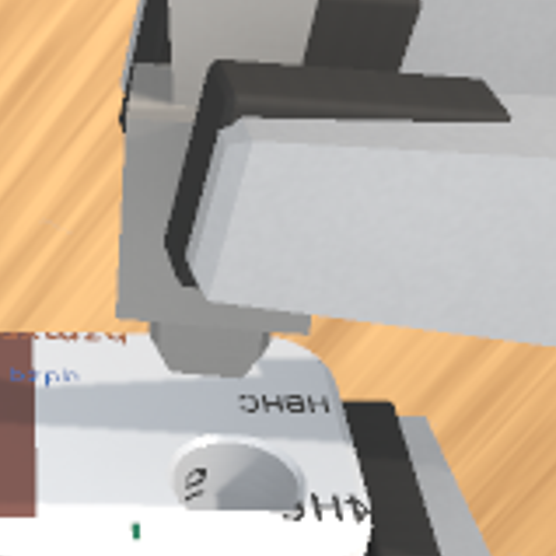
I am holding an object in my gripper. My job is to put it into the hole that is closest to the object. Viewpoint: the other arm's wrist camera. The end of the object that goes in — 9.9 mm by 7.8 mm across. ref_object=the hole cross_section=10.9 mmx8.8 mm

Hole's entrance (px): [236, 479]
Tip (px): [206, 360]
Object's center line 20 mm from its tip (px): [226, 151]
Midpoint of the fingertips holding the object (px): [166, 111]
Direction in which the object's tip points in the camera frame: [0.01, 0.83, 0.56]
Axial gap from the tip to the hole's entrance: 11.5 mm
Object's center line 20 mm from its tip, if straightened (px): [231, 154]
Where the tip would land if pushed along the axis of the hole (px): [194, 464]
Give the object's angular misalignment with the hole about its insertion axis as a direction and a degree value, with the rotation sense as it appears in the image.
clockwise 8 deg
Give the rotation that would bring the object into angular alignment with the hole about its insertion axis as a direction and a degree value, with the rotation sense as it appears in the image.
anticlockwise 8 deg
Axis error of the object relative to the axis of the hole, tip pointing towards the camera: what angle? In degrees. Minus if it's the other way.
+1
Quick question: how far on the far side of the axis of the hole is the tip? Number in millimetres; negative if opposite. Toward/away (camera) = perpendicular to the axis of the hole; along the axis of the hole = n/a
+1.2
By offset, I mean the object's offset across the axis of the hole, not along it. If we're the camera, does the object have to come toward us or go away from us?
toward us
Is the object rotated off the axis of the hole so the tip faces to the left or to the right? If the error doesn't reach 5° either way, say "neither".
neither
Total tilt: 1°
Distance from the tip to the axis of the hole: 3.9 mm
